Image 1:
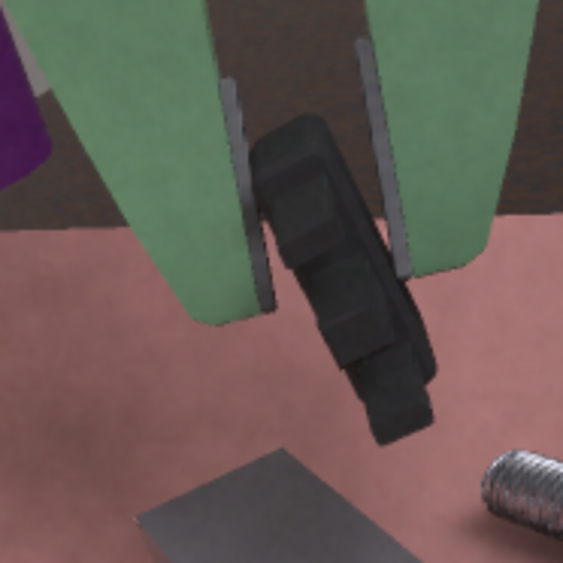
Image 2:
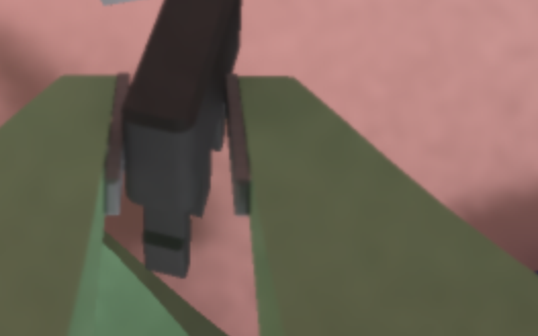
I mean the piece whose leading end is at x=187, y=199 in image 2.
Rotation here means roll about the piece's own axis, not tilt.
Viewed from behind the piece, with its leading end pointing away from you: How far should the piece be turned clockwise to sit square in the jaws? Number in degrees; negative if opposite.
-15
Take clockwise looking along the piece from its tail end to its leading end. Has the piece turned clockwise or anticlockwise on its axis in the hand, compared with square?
clockwise
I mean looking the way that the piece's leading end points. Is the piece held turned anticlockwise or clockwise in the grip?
clockwise
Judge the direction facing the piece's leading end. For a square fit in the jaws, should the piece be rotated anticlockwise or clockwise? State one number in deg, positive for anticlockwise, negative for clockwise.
-15
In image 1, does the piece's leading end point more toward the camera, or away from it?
toward
